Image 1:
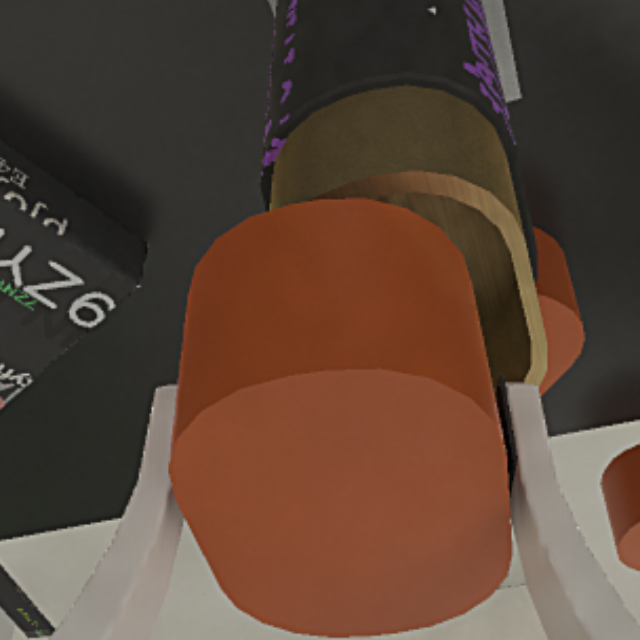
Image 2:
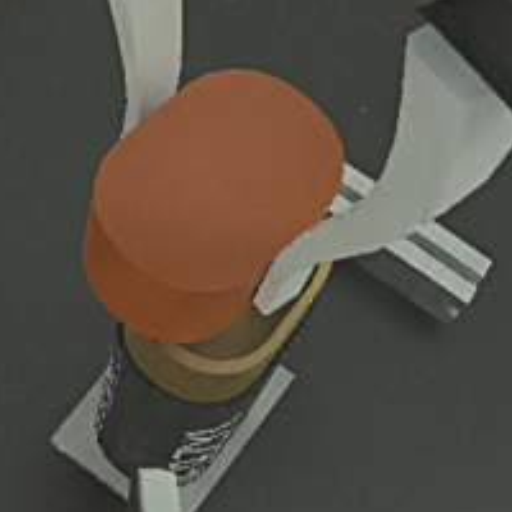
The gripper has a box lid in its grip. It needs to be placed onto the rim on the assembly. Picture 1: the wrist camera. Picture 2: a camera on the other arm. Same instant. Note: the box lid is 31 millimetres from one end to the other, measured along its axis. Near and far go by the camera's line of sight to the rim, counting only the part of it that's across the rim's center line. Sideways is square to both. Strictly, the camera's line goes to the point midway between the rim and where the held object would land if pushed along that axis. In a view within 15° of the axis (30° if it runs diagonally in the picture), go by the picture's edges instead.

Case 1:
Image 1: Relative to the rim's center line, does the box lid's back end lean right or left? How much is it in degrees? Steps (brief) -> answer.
Leading end at (342, 357)
30 mm back along its center line: (351, 523)
If it were straight, that would be at (344, 524)
The difference has a component of 7.4 px right
At about 7.88 px/mm, that's 7.4 / 7.88 = 0.9 mm
Its back end leans asin(0.9 / 30) = 2° that way, so its leading end points left
Final answer: 2° right
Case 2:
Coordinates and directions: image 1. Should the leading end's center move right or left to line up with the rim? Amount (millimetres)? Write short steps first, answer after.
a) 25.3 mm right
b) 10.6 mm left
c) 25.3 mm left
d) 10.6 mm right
Leading end at (342, 357), rim at (413, 325)
Gap along the axis ≈ 3.2 mm
Pushed straight on, it lands at (342, 342)
Its miss has a component of 71.2 px left
Scale that way ≈ 6.7 px/mm
Offset = 71.2 / 6.7 = 10.6 mm
Final answer: d
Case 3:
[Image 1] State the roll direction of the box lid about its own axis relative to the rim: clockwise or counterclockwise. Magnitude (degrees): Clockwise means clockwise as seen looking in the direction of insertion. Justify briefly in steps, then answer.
Across its leading end, its midline runs from (212, 376) to (476, 337)
Matched to the rim, that would run from (218, 388) to (474, 324)
So it's rolled about 8° clockwise
Final answer: 8° clockwise
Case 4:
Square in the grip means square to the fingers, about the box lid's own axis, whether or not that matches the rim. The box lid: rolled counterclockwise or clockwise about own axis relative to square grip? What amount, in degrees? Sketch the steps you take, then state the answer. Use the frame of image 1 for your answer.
Across its leading end, its midline runs from (212, 376) to (476, 337)
Square in the fingers, that would run from (208, 361) to (476, 353)
So it's rolled about 9° counterclockwise
Final answer: 9° counterclockwise
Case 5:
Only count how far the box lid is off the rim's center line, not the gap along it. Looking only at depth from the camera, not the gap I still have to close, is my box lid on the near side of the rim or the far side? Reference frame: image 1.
It's on the far side.
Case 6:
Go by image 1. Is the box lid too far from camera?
Yes
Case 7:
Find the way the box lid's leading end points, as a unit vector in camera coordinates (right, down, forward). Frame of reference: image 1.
[-0.03, -0.73, 0.68]
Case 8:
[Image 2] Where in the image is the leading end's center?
(198, 236)
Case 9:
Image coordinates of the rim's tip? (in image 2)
(234, 269)
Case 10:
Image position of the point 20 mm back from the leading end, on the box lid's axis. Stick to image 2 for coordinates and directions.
(214, 197)
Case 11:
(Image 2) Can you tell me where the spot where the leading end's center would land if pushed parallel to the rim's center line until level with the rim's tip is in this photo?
(196, 242)
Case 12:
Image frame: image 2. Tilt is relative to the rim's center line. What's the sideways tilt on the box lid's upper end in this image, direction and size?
Right, 2°
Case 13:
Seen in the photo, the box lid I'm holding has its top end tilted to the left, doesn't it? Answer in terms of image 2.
No
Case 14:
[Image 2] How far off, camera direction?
3.0 mm too far from the camera.
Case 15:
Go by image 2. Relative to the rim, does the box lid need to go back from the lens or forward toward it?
Forward toward the lens, 3.0 mm.
